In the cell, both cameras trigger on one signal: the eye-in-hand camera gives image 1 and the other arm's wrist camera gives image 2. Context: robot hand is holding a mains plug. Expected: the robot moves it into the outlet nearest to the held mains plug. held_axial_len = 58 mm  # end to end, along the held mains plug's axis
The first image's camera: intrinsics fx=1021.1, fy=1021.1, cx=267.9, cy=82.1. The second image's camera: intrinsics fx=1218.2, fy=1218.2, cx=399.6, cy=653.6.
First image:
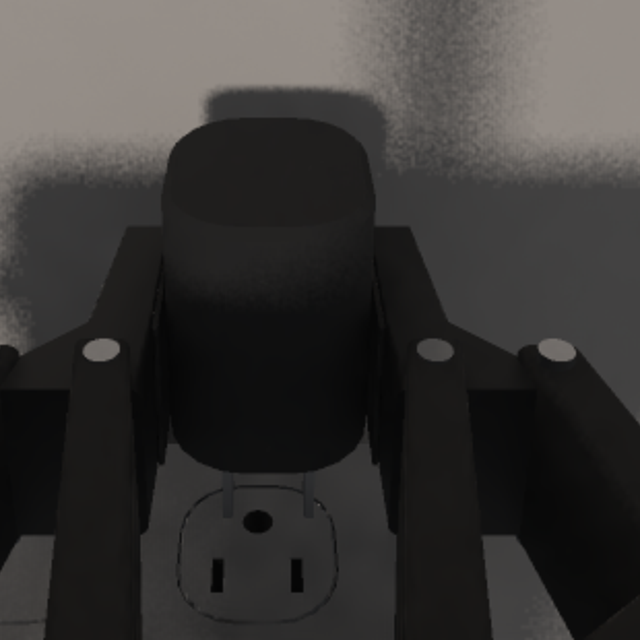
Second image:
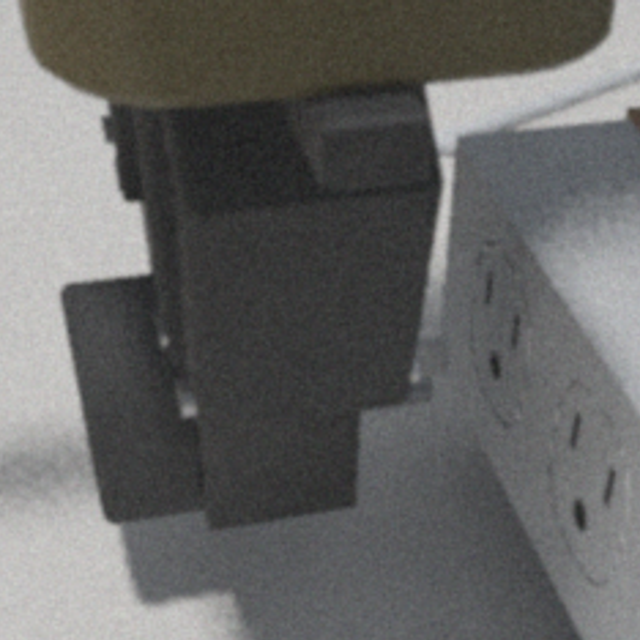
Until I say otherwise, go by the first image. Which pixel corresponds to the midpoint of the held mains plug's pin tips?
(268, 480)
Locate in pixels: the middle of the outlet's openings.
(257, 549)
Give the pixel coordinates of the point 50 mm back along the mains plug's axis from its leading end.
(268, 214)
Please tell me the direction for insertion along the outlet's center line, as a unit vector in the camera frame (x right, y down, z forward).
[0.00, 0.92, 0.38]
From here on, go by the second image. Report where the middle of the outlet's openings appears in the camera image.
(498, 336)
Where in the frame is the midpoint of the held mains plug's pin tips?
(432, 358)
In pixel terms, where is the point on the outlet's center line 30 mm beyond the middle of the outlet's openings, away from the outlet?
(323, 361)
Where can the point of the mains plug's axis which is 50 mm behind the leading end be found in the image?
(131, 402)
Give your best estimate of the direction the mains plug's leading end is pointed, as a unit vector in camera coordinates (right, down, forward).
[0.96, -0.19, 0.22]
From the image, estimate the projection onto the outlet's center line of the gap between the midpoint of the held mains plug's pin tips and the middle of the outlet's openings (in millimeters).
11 mm
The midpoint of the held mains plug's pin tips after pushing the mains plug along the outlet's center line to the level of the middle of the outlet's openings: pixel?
(492, 350)
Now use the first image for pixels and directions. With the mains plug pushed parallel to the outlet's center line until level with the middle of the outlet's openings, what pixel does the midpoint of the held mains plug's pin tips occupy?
(268, 530)
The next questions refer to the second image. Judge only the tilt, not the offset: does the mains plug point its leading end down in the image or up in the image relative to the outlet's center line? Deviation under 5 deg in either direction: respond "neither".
neither
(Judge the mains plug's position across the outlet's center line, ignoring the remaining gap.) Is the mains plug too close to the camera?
No.
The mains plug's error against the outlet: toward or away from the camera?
Away
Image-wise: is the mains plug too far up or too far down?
Too far down
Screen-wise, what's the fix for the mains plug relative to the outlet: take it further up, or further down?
Take it further up on the screen.
